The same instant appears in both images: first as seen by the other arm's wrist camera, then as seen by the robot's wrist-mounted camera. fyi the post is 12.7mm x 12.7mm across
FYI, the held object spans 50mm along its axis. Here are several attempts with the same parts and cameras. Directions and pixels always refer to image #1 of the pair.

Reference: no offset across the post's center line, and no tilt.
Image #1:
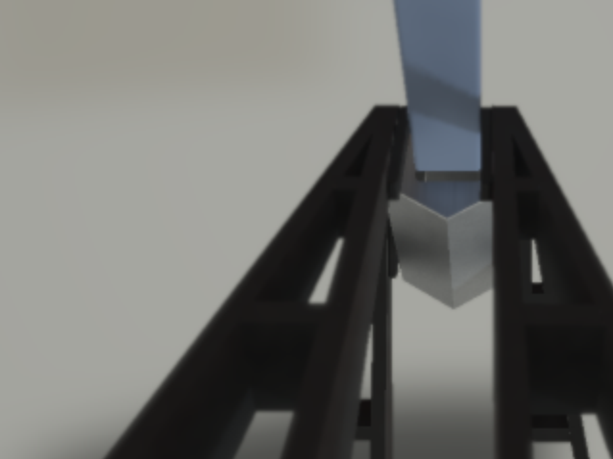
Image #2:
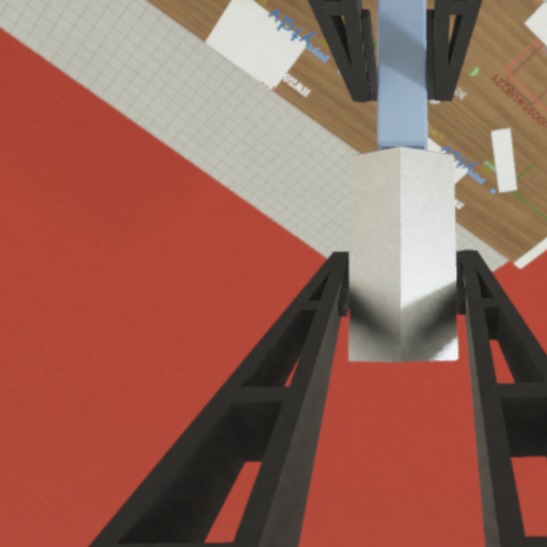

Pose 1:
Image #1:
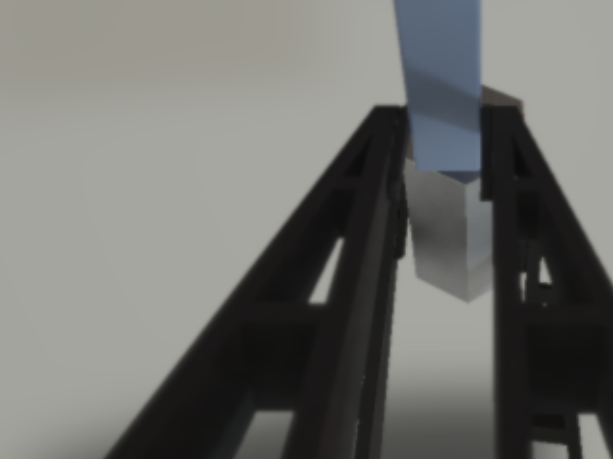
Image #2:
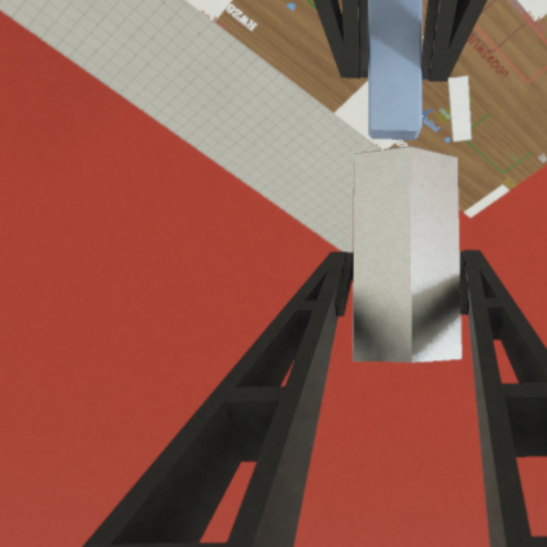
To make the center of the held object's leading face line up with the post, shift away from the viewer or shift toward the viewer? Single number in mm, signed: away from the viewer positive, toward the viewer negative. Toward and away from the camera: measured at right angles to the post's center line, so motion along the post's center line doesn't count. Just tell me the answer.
-7.5
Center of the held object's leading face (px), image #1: (464, 127)

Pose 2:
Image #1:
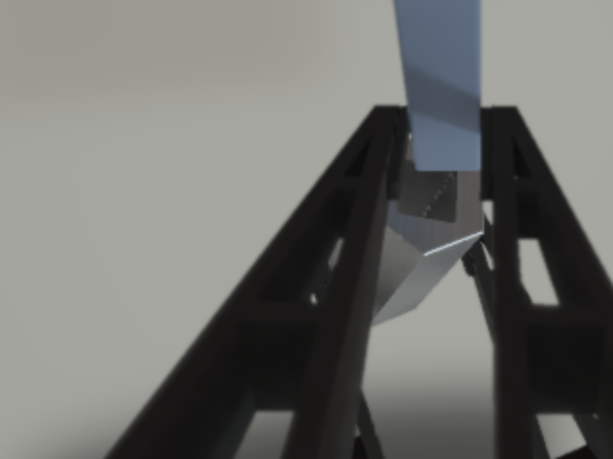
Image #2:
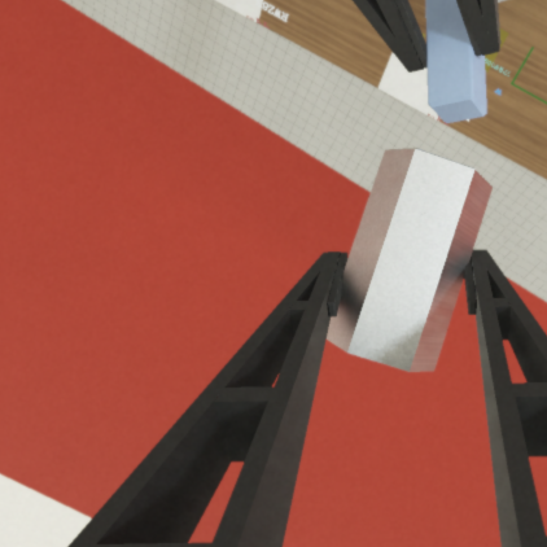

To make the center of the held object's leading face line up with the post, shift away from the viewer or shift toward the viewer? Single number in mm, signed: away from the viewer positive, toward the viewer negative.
1.4
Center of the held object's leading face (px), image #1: (427, 190)
